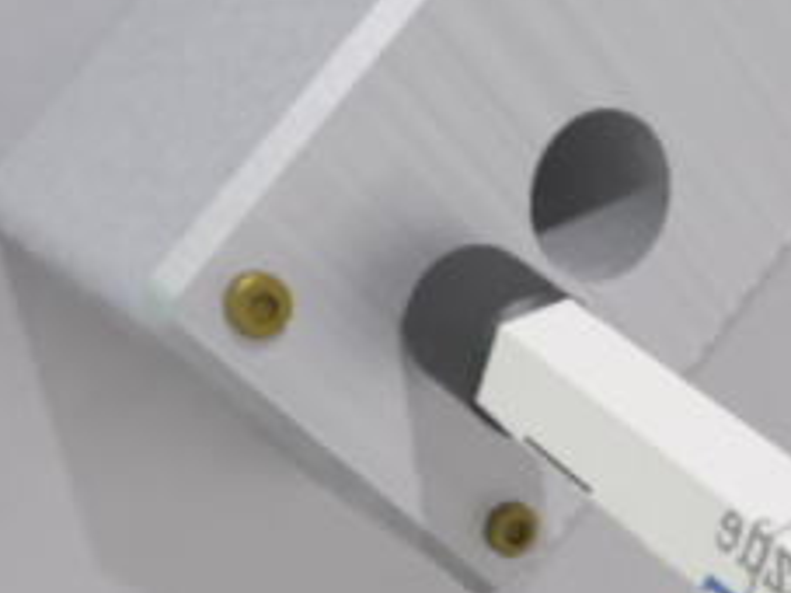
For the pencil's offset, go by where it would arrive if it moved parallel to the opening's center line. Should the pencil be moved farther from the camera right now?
Yes
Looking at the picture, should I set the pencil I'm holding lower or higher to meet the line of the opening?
higher
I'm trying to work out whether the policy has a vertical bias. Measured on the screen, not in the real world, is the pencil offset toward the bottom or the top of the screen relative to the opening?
Bottom
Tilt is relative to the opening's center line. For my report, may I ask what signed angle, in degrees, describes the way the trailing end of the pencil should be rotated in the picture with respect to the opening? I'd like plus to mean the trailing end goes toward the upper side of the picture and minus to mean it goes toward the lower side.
+6°
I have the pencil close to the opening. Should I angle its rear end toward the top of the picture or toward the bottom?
Top
